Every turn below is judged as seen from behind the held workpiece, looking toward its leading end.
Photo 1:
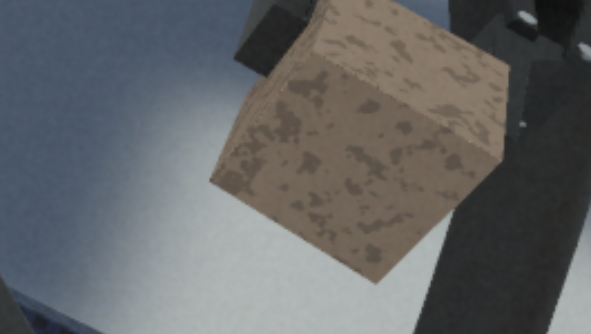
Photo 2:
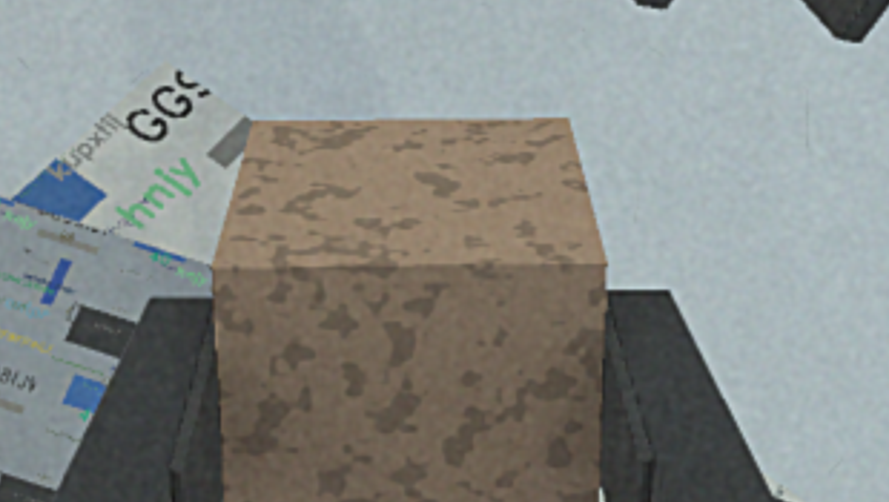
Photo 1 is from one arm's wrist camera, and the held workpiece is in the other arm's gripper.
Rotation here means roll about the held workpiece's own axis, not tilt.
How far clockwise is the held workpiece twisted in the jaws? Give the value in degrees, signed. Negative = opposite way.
0.0
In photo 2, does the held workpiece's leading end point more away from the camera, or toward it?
Away
